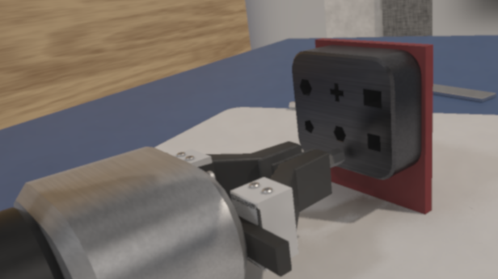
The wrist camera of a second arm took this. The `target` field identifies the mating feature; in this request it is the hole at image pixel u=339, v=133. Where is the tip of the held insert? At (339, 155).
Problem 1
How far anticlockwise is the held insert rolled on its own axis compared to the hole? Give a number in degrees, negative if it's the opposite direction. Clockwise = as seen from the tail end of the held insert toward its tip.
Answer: -16

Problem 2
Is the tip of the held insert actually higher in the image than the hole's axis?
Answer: No

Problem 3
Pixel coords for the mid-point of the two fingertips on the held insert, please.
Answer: (309, 166)

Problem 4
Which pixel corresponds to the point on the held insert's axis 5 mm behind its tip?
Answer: (333, 157)

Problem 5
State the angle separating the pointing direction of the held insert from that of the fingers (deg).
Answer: 7°

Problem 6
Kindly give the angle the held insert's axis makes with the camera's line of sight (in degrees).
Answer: 42°

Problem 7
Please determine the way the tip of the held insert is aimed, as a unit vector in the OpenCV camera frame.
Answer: [0.65, -0.24, 0.72]

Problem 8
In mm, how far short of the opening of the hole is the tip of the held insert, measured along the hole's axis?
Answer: 3 mm

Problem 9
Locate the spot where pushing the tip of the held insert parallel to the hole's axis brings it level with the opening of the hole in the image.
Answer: (344, 153)

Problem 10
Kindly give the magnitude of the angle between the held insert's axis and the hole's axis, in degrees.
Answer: 7°
